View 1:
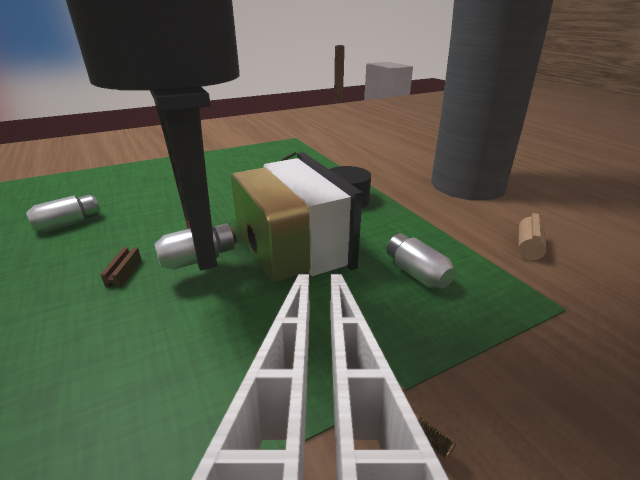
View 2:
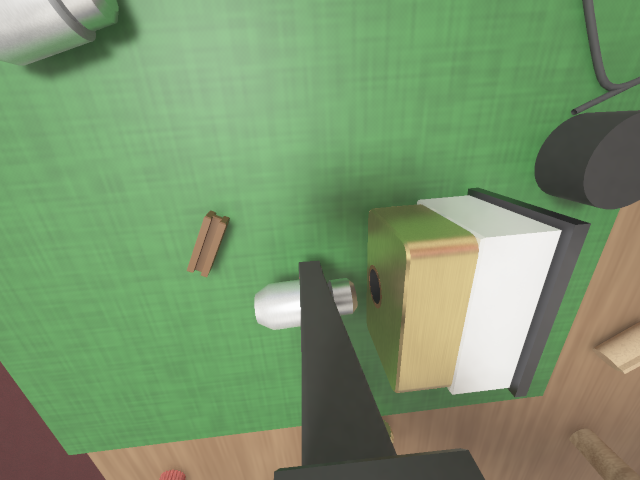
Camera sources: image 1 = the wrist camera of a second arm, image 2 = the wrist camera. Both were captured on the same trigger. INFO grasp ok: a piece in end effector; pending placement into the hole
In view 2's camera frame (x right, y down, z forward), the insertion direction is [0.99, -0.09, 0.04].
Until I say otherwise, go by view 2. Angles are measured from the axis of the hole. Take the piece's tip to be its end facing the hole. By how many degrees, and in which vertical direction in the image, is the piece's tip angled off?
2° up

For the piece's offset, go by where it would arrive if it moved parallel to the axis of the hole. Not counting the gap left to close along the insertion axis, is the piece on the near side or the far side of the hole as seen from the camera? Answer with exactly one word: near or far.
near

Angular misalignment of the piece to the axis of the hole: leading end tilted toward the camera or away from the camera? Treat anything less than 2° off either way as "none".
none
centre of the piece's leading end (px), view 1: [233, 235]
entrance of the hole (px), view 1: [251, 238]
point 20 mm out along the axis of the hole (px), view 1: [223, 245]
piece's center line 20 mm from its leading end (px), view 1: [204, 243]
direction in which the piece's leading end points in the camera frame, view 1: [0.87, -0.26, 0.42]
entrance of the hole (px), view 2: [374, 286]
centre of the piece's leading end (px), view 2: [354, 295]
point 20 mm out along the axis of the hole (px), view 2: [337, 290]
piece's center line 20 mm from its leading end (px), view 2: [315, 300]
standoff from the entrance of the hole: 12.2 mm
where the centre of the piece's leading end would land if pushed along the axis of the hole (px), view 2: [378, 292]
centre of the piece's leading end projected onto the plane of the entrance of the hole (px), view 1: [251, 231]

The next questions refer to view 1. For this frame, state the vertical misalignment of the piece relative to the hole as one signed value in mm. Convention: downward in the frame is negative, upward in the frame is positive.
+4.8 mm

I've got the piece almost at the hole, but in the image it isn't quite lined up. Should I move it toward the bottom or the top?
bottom
